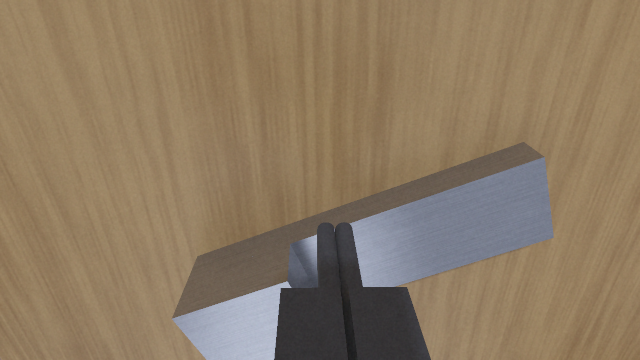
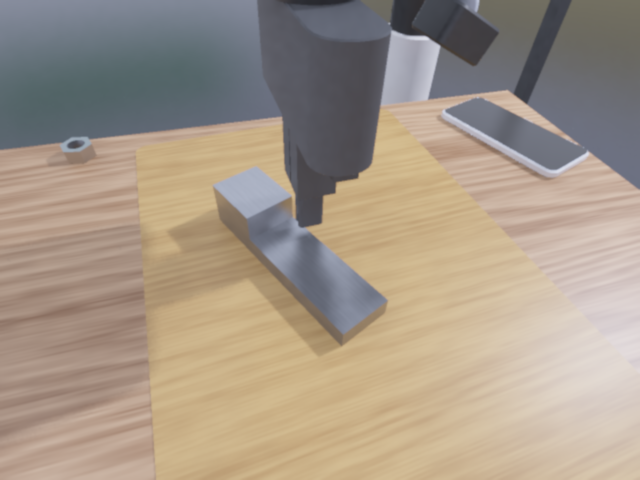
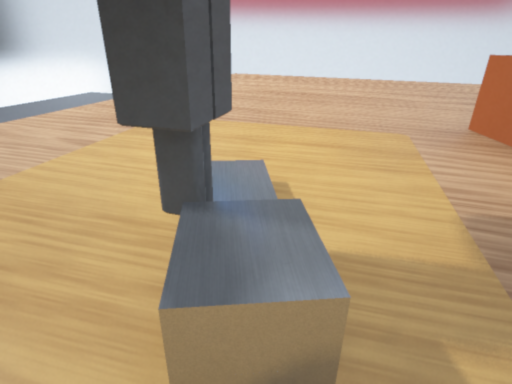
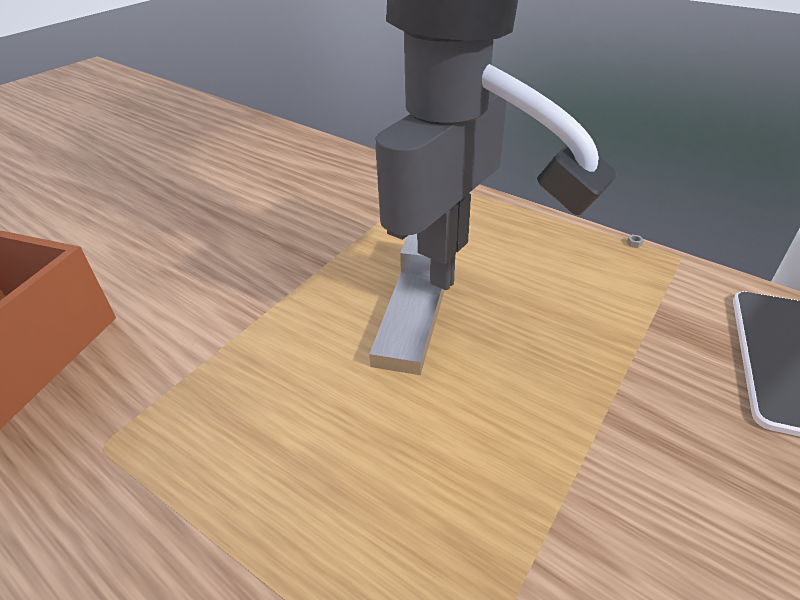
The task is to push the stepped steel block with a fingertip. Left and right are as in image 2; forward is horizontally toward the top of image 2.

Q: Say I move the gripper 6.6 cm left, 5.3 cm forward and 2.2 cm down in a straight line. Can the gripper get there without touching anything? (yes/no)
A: no
